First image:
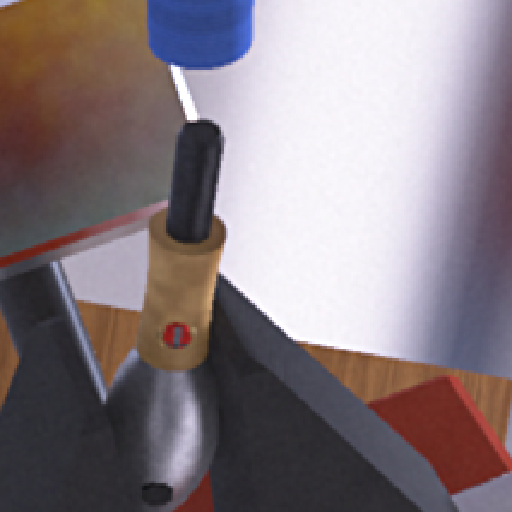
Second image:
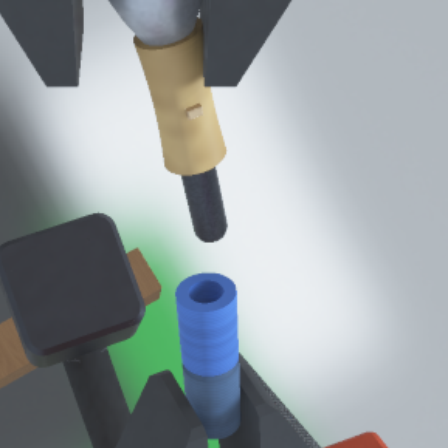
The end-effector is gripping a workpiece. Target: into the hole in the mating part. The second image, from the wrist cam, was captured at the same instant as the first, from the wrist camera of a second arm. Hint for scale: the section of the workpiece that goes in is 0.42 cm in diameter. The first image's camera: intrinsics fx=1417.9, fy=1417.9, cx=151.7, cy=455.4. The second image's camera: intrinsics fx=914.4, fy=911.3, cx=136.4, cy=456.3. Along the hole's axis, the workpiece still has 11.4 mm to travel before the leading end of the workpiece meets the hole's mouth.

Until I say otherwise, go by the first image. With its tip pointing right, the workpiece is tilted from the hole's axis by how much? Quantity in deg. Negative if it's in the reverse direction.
7

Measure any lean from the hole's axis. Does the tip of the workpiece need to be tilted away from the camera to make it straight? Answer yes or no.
no

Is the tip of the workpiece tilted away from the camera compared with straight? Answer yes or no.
yes

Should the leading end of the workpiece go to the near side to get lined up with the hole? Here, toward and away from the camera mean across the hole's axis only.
yes

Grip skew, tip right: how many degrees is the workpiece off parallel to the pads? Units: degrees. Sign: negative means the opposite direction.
14
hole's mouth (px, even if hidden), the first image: (200, 38)
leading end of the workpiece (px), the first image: (202, 129)
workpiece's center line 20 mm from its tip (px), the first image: (177, 303)
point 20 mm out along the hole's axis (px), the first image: (201, 230)
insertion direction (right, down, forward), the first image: [-0.03, -0.63, -0.78]
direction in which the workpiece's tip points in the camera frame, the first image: [0.09, -0.67, -0.74]
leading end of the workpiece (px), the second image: (212, 234)
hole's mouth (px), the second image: (205, 291)
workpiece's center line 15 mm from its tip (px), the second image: (188, 124)
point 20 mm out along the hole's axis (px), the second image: (197, 160)
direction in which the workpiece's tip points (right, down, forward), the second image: [0.24, 0.64, 0.73]
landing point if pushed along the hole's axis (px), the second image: (216, 305)
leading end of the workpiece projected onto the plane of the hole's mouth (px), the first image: (201, 14)
